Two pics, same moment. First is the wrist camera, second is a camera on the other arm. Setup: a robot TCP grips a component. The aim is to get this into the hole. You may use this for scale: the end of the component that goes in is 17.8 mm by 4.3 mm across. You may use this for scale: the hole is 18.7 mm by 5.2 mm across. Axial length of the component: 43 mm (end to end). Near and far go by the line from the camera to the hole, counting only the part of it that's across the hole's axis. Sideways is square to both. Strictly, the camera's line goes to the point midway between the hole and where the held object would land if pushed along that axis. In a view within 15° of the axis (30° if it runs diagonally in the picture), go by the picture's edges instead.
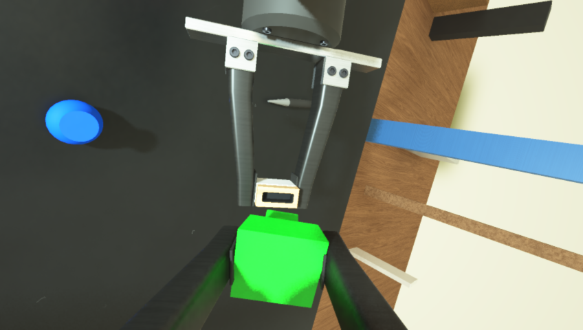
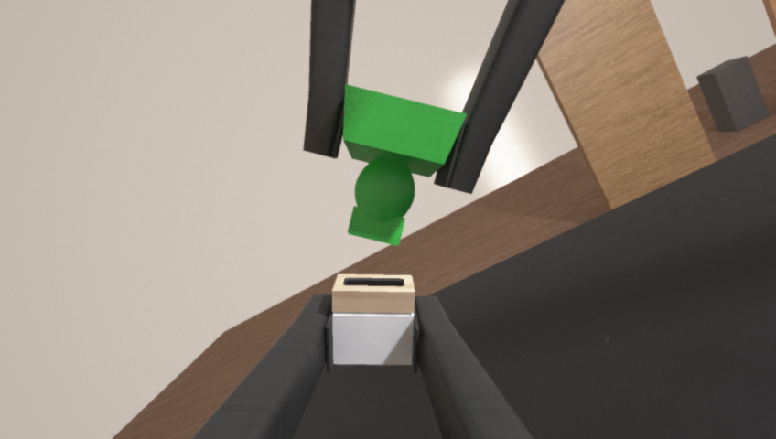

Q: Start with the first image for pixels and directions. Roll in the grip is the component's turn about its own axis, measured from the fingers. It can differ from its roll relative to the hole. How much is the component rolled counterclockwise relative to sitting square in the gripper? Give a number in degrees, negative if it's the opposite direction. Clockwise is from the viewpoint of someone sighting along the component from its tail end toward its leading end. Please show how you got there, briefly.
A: Across its leading end, its midline runs from (267, 212) to (296, 217)
Square in the fingers, that would run from (267, 214) to (296, 215)
So it's rolled about 7° clockwise
Answer: -7

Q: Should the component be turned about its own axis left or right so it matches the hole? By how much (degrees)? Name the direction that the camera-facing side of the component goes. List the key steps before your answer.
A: Across its leading end, its midline runs from (267, 212) to (296, 217)
Matched to the hole, that would run from (267, 212) to (296, 216)
So it's rolled about 1° right
Answer: Left, 1°

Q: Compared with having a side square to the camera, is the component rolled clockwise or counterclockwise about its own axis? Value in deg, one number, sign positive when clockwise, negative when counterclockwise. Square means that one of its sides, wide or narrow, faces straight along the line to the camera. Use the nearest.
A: 5

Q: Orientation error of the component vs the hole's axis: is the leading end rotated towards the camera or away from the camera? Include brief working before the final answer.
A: Leading end at (282, 214)
30 mm back along its center line: (278, 250)
If it were straight, that would be at (295, 237)
The difference has a component of 3.7 px away from the camera
At about 1.96 px/mm, that's 3.7 / 1.96 = 1.9 mm
Its tail end leans asin(1.9 / 30) = 4° that way, so its leading end points towards the camera
Answer: Towards

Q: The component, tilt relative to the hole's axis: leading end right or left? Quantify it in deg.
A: Right, 18°

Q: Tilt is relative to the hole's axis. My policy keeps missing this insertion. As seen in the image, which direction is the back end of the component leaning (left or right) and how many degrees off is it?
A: Left, 18 degrees

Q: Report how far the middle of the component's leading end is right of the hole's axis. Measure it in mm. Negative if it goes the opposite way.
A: -3.3

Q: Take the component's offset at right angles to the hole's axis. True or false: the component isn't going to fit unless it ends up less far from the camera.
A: True

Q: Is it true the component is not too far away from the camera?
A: No
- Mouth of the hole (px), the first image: (278, 197)
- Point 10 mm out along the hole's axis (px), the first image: (281, 202)
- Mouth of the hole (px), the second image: (374, 281)
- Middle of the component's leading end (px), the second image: (373, 239)
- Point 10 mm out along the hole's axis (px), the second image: (374, 253)
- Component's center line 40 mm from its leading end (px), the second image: (400, 125)
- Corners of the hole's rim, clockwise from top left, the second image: (346, 278), (402, 279), (402, 285), (344, 284)
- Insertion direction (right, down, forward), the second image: [-0.02, 0.97, 0.24]
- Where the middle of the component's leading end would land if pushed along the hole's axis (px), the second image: (372, 274)
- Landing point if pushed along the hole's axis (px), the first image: (278, 208)

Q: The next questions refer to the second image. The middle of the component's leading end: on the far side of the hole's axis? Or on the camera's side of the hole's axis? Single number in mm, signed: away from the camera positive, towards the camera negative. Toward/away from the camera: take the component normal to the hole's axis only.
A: 6.5

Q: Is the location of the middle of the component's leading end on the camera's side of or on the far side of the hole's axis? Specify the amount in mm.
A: Far side, 6.5 mm

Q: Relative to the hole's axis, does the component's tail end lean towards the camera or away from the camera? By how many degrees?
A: Away, 14°

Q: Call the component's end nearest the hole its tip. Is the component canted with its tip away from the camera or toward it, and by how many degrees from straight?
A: Tip toward the camera, 14°

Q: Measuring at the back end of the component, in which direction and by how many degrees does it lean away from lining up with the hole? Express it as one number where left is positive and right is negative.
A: -13°

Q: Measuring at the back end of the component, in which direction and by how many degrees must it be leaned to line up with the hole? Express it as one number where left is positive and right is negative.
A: +13°
